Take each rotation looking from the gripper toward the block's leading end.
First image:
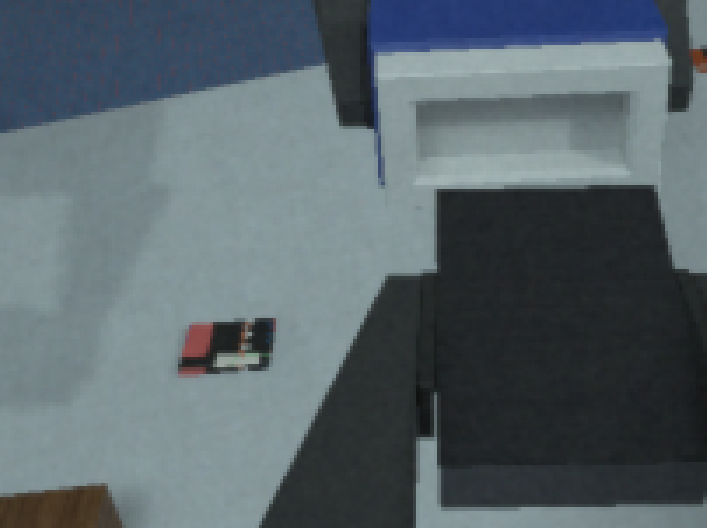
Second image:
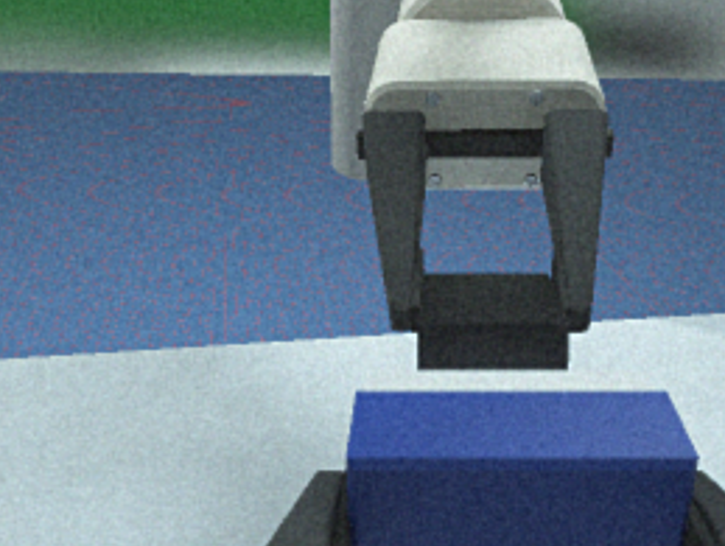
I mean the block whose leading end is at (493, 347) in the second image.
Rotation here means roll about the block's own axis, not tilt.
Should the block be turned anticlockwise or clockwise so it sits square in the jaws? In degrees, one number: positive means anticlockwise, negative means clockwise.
0
